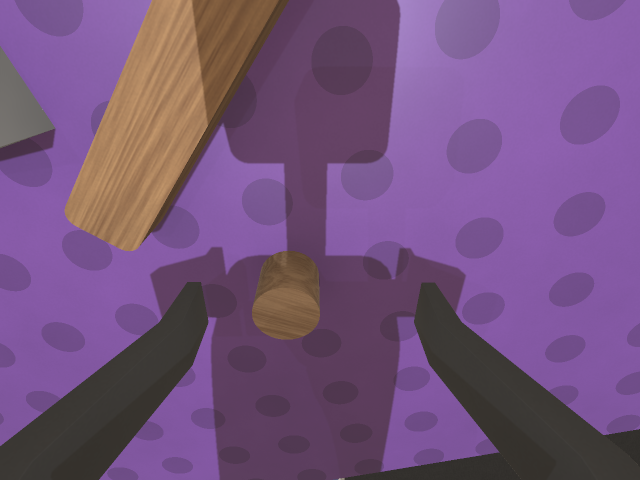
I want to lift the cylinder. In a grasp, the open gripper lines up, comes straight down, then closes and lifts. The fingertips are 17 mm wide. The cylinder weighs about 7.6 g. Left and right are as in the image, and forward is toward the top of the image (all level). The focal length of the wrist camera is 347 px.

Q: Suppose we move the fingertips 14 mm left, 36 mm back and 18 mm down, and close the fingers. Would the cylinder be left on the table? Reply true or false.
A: true
